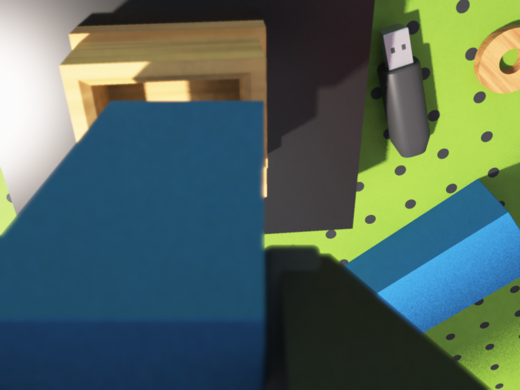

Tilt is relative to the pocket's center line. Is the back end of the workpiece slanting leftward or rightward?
It slants leftward.
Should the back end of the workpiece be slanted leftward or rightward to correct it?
It should be slanted rightward.
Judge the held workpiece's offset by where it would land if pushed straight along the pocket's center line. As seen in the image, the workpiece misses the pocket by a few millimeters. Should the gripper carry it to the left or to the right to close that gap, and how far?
To the left, 4.7 mm
